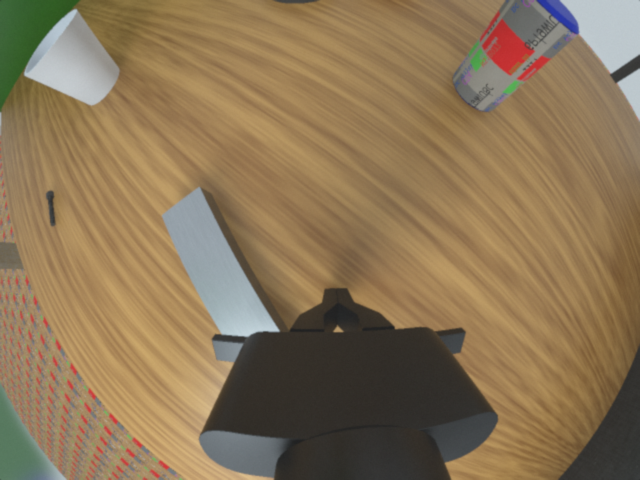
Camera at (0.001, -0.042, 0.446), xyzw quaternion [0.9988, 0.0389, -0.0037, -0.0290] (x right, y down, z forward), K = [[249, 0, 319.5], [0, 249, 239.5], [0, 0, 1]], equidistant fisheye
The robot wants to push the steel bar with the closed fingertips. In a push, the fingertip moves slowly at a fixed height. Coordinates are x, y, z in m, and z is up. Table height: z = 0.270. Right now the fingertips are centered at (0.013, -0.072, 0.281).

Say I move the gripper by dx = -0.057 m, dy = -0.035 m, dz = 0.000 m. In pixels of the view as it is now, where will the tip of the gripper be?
(251, 339)

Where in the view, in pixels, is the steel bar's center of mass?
(224, 279)

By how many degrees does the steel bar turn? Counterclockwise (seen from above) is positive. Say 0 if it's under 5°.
-26
